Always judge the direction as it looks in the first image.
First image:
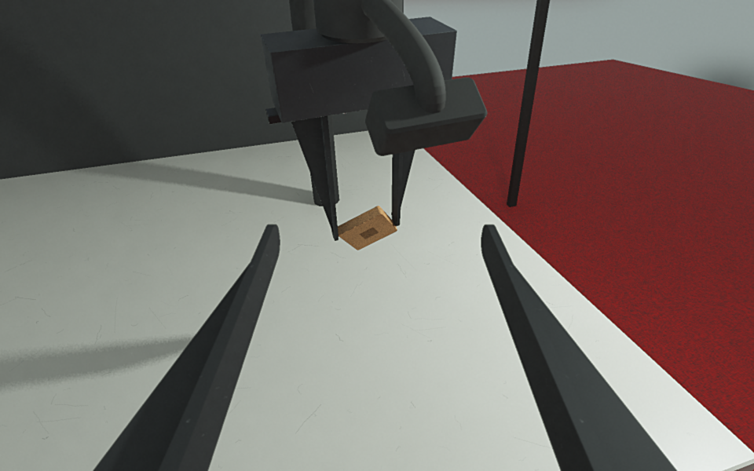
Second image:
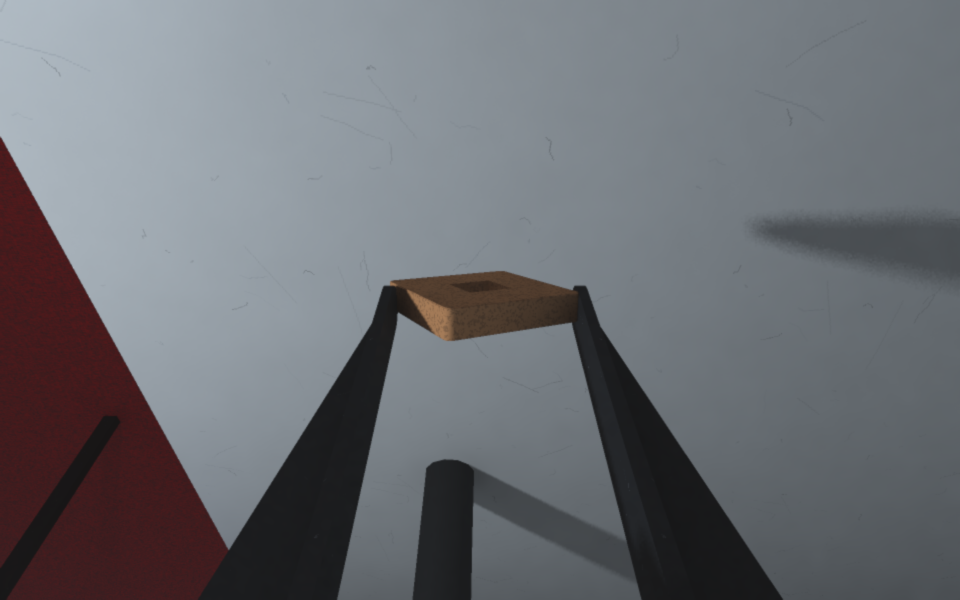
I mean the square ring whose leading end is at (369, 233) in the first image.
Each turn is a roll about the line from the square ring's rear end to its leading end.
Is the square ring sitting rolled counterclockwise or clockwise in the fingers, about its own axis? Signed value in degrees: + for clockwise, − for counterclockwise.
-29
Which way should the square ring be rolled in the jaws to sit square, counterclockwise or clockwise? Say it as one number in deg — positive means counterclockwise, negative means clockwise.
-29
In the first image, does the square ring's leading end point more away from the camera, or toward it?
toward
